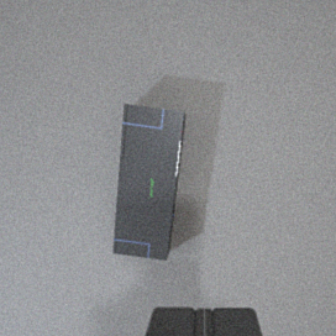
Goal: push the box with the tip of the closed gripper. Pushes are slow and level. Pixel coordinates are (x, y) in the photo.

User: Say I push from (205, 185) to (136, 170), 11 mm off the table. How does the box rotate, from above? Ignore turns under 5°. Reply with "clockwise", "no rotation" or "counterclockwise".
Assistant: counterclockwise
